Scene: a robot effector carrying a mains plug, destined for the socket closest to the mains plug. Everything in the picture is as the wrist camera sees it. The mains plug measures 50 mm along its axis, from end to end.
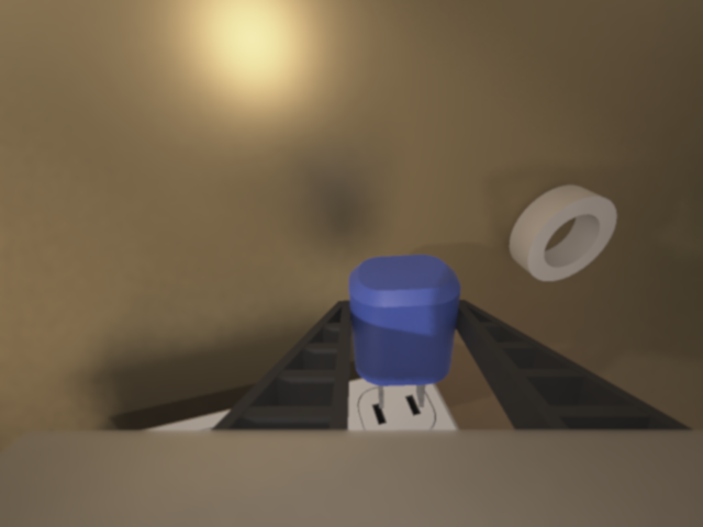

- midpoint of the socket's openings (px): [396, 409]
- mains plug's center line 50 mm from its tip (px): [402, 272]
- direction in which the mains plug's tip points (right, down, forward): [0.06, 0.85, 0.52]
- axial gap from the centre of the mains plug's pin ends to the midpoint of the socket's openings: 10.7 mm
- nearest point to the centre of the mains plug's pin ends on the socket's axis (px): [397, 391]
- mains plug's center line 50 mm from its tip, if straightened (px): [410, 279]
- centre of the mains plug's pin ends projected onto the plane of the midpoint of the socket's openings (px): [398, 417]
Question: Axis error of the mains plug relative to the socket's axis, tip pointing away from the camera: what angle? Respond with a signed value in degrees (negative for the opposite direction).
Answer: -3.3
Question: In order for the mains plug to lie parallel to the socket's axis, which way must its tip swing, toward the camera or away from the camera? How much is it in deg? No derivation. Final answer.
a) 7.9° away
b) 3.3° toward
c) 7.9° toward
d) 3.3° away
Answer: d
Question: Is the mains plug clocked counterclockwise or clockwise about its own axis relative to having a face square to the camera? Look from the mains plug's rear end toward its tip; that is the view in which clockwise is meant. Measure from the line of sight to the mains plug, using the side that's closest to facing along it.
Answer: counterclockwise
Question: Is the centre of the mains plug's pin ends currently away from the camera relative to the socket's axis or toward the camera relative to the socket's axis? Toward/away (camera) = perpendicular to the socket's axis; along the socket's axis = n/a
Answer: toward
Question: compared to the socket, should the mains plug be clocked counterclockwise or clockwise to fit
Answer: counterclockwise
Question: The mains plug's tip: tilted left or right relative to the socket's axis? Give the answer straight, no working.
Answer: right
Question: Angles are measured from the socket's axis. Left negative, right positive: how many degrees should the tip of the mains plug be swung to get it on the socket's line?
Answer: -2.4°
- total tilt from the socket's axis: 4.1°
